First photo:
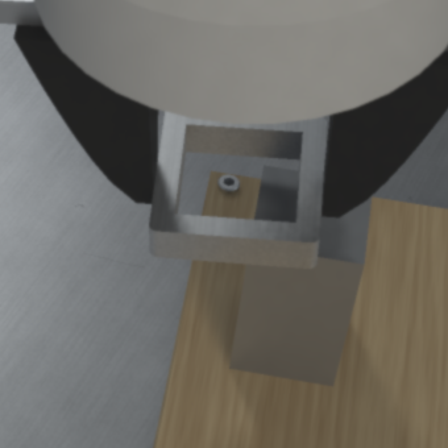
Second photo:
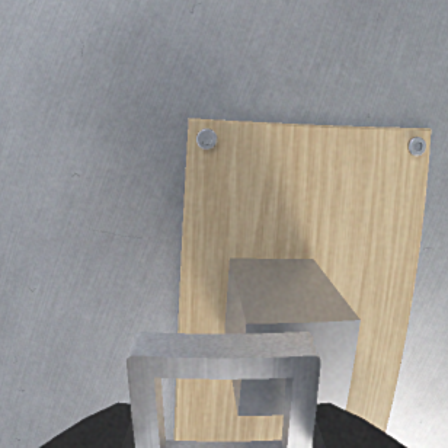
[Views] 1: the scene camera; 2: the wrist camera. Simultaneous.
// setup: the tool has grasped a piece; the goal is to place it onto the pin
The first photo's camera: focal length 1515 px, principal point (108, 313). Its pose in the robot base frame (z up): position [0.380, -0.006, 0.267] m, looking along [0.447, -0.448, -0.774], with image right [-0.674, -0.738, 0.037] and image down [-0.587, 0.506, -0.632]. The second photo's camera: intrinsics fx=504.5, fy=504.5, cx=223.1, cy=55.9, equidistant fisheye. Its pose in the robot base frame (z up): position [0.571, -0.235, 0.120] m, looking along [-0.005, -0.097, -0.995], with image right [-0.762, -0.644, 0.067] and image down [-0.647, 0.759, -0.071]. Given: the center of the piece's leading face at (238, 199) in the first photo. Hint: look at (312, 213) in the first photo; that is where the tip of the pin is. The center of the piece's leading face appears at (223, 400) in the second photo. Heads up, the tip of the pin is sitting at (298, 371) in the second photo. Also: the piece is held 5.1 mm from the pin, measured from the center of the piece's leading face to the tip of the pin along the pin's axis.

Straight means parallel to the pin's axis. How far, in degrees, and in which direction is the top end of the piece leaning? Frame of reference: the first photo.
4° to the left
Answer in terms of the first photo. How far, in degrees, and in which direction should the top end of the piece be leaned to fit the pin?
4° to the right
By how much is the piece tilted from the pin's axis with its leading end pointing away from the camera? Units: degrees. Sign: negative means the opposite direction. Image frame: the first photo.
+4
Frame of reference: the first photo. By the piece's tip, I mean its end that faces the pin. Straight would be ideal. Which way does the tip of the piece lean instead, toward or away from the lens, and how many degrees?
Away from the lens, 4°
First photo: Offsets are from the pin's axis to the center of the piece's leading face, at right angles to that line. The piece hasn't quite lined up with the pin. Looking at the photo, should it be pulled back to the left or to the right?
It should be pulled back to the right.
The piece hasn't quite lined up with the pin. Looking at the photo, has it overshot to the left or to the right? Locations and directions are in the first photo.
It has overshot to the left.
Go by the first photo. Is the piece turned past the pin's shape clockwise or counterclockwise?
counterclockwise
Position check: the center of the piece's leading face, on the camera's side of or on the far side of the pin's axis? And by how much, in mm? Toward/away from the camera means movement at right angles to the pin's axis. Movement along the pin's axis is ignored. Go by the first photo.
4.5 mm to the camera's side
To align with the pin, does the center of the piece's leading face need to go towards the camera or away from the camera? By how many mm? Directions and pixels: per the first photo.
4.5 mm away
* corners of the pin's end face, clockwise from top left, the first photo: (263, 165), (373, 182), (364, 264), (249, 245)
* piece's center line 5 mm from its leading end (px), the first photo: (239, 184)
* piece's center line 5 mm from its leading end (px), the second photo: (223, 414)
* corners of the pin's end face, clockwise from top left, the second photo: (246, 323), (360, 319), (345, 410), (237, 416)
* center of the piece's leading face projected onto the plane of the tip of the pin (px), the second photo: (222, 388)
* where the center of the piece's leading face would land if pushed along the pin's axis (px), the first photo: (236, 215)
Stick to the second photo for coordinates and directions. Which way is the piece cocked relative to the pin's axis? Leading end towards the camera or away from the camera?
towards
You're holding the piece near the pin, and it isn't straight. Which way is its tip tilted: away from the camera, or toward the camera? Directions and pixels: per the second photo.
toward
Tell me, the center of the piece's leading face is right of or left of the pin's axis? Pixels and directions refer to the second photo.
left
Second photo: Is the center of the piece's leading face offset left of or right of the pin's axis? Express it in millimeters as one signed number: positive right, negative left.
-17.2
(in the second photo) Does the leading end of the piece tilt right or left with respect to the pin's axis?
right
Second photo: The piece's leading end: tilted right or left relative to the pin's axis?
right
